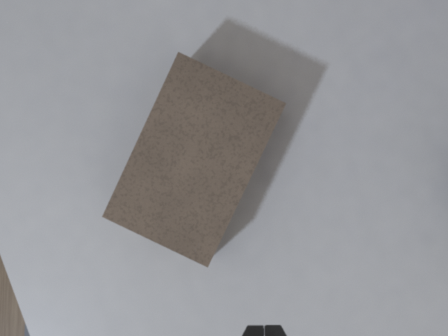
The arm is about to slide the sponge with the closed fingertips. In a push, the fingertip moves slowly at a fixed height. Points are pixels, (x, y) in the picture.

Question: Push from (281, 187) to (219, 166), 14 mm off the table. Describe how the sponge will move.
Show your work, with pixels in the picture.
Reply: In the picture, it goes mostly left.
The center of mass is at (196, 160).
The push's line passes through the center of mass.
Pushing left, through the center of mass, slides it with almost no turn.
Answer: It slides along with almost no turn.
